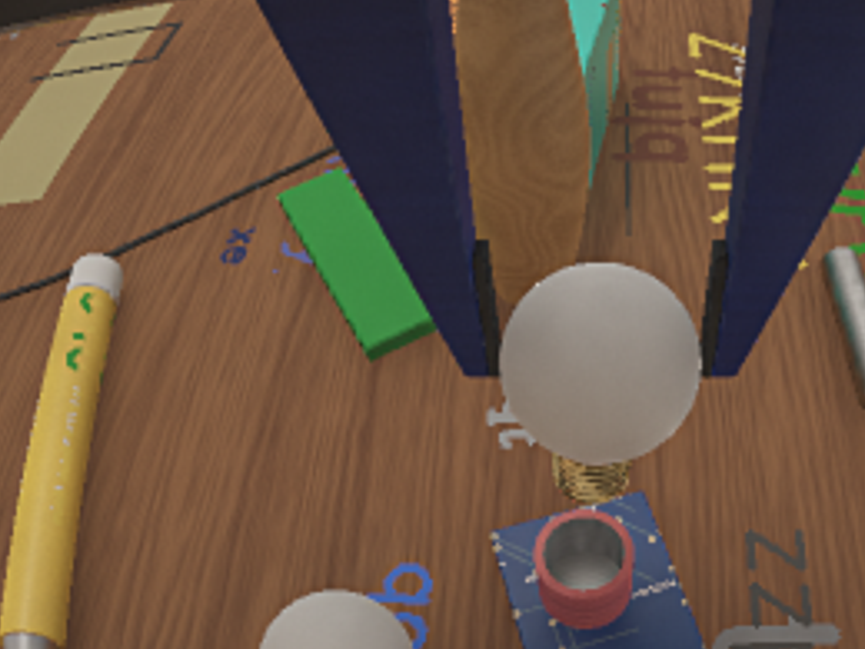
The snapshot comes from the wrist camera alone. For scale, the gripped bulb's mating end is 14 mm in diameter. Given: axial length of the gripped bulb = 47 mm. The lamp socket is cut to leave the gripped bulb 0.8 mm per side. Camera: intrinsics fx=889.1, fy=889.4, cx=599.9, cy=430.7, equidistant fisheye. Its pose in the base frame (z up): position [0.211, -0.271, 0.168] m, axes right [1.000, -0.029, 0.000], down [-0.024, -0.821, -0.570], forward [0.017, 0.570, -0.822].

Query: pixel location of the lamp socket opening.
[584, 552]

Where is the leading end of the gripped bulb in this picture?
[590, 473]

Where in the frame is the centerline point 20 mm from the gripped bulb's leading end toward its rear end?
[596, 408]

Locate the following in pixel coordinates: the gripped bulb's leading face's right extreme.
[628, 473]

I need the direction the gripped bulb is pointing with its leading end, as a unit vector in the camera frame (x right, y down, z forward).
[-0.05, 0.56, 0.83]

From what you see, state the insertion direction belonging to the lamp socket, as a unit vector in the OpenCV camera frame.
[0.00, 0.57, 0.82]

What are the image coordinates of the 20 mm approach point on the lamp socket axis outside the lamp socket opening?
[582, 499]

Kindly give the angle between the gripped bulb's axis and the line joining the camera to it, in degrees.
31

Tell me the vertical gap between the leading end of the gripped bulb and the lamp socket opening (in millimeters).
15.8

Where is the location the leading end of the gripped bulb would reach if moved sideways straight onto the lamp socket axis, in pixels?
[582, 511]

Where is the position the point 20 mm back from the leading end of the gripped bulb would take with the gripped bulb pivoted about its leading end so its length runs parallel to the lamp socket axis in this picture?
[589, 406]

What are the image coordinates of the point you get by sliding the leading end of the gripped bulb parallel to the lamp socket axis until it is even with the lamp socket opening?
[591, 516]

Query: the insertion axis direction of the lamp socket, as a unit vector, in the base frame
[0.00, 0.00, -1.00]

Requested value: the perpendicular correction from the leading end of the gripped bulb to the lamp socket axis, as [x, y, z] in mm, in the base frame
[-1.6, -7.8, 0.0]

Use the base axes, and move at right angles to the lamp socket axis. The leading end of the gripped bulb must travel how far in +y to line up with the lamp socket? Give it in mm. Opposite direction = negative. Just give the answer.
-7.8

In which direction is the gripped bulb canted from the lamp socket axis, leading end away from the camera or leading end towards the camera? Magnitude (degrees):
1° away

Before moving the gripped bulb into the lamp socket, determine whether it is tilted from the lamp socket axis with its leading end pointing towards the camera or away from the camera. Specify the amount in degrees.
1° away

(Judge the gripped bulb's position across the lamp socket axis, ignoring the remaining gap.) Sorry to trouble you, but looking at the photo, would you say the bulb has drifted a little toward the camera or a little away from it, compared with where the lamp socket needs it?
away

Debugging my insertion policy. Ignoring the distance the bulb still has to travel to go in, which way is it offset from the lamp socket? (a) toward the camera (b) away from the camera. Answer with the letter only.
b

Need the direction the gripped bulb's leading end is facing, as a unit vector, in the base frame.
[-0.05, 0.02, -1.00]

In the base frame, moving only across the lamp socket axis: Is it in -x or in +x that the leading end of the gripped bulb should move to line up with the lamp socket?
-x

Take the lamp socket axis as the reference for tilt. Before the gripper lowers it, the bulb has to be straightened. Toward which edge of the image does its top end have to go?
Left

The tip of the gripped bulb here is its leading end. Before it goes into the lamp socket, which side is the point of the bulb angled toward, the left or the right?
It's angled toward the left.
